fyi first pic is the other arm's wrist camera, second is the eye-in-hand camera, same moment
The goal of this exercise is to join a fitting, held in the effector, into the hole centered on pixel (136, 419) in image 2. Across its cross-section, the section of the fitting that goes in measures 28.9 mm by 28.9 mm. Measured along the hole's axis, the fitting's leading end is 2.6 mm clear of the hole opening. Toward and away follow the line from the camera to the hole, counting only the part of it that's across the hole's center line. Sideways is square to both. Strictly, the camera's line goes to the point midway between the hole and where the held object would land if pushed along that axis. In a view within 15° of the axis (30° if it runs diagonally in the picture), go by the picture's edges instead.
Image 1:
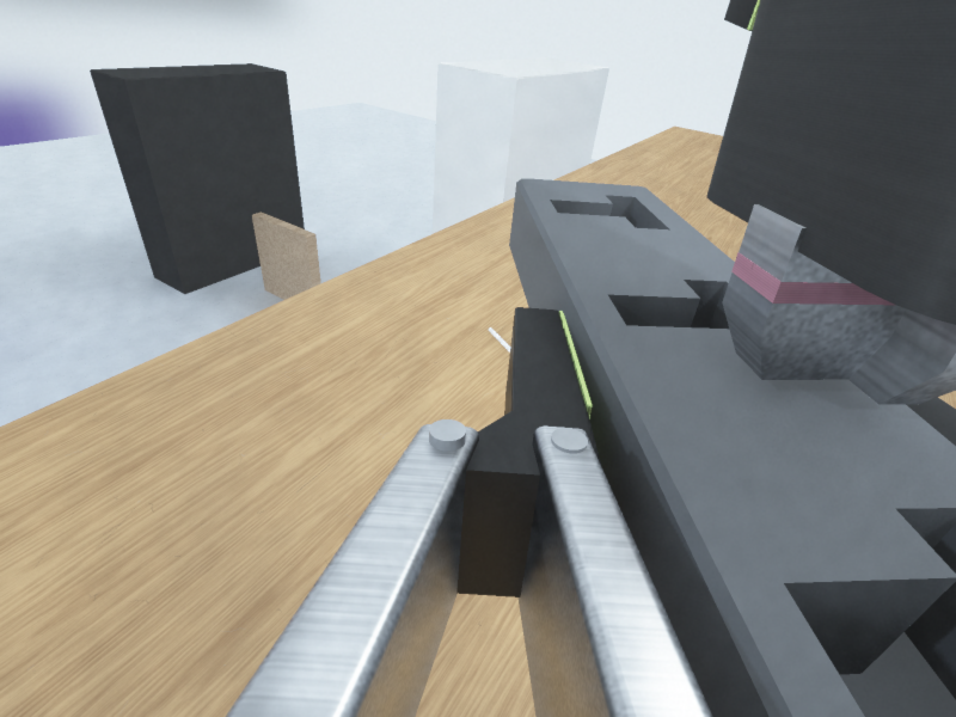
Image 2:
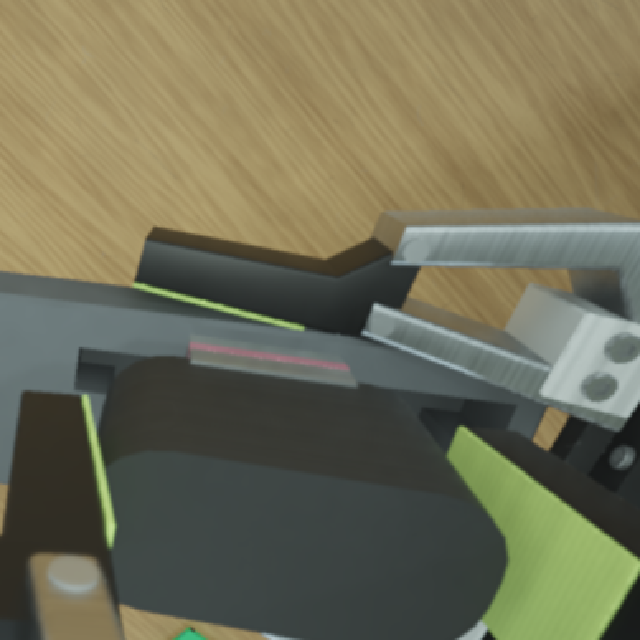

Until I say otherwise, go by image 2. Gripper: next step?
Tilt the fitting's tail end 3 deg right, pivoting on its tip. Move the fitting 23.6 mm left and 1.7 mm to the far side. Then push it straight in.

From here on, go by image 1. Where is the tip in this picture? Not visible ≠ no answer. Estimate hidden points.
(808, 365)

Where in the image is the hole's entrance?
(690, 312)

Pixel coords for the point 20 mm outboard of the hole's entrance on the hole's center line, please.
(725, 211)

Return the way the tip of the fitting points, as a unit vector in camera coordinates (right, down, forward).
[-0.06, 0.85, 0.52]

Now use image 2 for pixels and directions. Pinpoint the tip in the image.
(243, 396)

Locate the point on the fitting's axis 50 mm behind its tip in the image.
(270, 518)

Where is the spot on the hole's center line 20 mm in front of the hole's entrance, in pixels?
(136, 457)

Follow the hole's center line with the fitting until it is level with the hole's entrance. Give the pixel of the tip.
(241, 392)

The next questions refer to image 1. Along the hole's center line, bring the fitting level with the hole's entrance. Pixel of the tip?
(801, 379)

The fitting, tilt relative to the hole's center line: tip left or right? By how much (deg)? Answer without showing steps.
right, 3 deg

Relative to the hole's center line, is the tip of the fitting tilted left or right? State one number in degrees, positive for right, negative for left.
+3

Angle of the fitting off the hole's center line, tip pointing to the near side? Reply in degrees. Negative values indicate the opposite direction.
+1
